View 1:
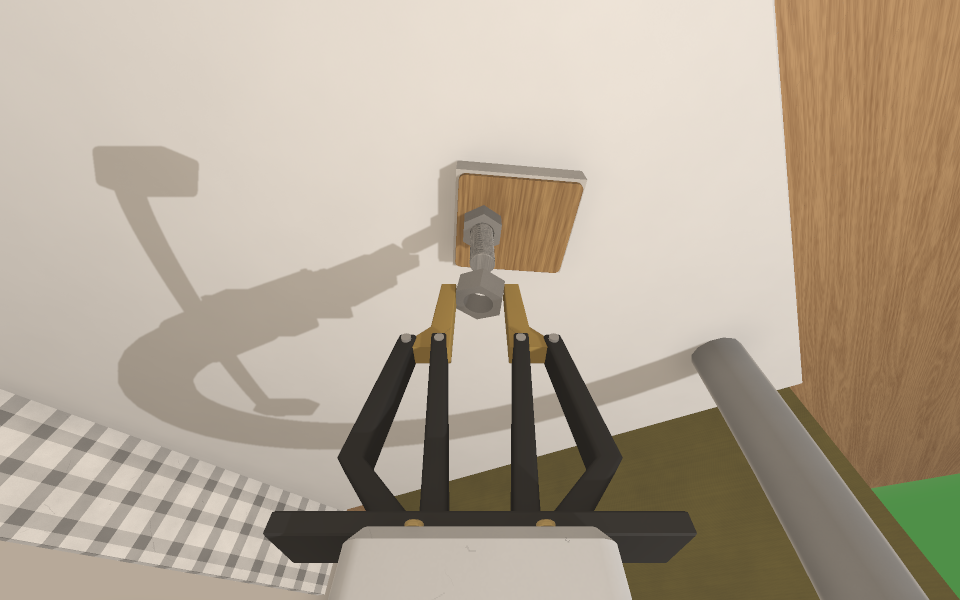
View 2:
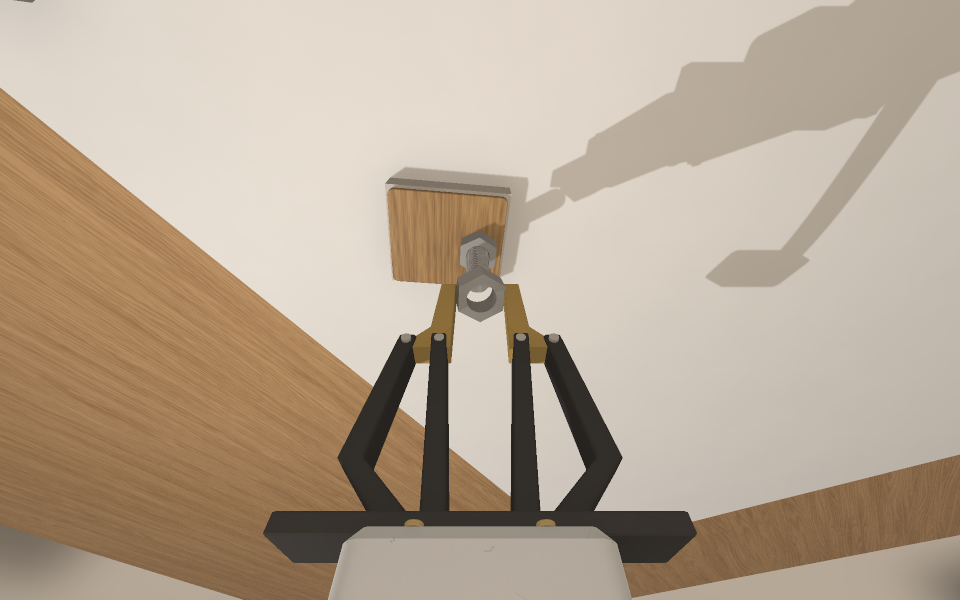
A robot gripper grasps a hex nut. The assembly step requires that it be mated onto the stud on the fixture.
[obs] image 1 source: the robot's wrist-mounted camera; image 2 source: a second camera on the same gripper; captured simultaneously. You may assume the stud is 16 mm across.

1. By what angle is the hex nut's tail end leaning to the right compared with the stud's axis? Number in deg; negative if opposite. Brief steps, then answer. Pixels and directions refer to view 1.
Leading end at [481, 285]
10 mm back along its center line: [479, 298]
If it were straight, that would be at [481, 297]
The difference has a component of 2.7 px to the left
At about 1.77 px/mm, that's 2.7 / 1.77 = 1.5 mm
Its tail end leans asin(1.5 / 10) = 9° that way, so its leading end points to the right
=> -9

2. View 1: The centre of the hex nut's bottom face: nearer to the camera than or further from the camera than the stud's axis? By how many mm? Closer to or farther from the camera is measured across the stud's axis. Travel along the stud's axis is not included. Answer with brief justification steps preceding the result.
View 1: leading end at [481, 285], stud at [482, 264]
View 2: leading end at [478, 289], stud at [477, 282]
Let g be the gap along the axis, d the offset away from view 1's camera, and s the offset to the right in view 1
s ≈ -0.4 mm
In view 1 it looks 12.5 mm out along the axis: 0.58 g + 0.81 d = 12.5
In view 2 it looks 3.6 mm out along the axis: 0.52 g - 0.85 d + 0.02 s = 3.6
Solving: g = 14.8 mm, d = 4.8 mm
=> Further, 4.8 mm

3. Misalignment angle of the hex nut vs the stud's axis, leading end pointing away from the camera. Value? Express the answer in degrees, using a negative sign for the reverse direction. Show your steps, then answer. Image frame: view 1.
Leading end at [481, 285]
10 mm back along its center line: [479, 298]
If it were straight, that would be at [481, 297]
The difference has a component of 1.8 px further from the camera
At about 1.34 px/mm, that's 1.8 / 1.34 = 1.3 mm
Its tail end leans asin(1.3 / 10) = 7° that way, so its leading end points nearer to the camera
=> -7

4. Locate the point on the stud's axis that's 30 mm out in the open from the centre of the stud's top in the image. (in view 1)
[482, 296]

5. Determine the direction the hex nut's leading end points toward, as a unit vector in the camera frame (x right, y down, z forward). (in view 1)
[0.15, -0.75, 0.65]

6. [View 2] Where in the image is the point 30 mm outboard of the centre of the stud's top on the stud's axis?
[477, 310]

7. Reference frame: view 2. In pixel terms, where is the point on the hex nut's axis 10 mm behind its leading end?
[480, 296]

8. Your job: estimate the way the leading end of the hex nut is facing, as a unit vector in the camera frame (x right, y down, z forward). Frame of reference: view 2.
[-0.15, -0.44, 0.89]

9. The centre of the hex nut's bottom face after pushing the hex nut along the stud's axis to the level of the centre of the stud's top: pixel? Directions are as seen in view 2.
[478, 276]

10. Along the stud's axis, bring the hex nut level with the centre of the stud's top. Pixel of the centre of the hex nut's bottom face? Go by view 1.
[481, 270]

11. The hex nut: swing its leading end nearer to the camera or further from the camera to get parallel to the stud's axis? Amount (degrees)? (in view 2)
Nearer, 8 deg

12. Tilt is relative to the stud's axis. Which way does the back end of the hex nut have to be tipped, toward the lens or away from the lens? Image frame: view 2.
Away from the lens
